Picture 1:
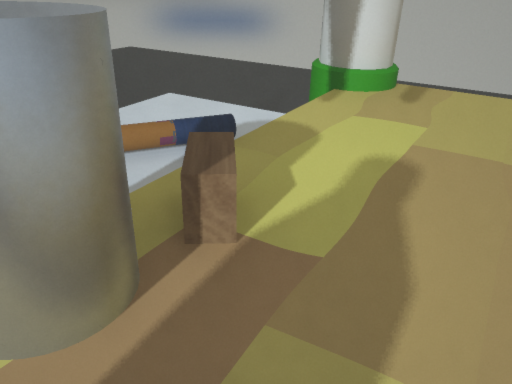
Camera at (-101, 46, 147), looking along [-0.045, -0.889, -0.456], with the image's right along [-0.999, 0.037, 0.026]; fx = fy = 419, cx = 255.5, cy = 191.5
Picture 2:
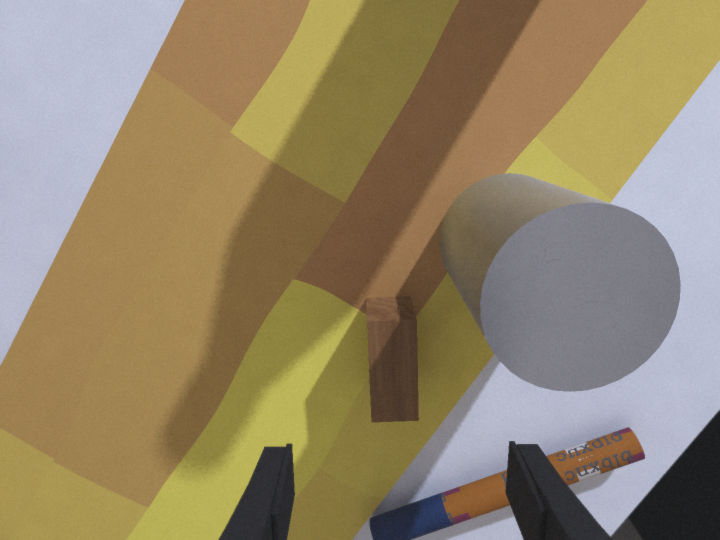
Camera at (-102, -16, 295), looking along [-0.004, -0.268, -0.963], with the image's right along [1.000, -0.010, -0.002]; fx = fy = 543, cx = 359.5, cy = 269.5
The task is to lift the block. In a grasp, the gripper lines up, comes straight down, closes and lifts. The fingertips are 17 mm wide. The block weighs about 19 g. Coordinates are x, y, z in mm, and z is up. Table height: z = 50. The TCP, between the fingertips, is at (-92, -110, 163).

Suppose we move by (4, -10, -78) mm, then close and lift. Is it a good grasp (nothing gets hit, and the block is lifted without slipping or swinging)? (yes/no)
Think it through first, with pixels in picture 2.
Open fingertips: (325, 375) and (466, 374)
Their height above the table: 35 mm
Way in: clear.
Between the pads: nothing. They close 4 mm short of it.
Answer: no
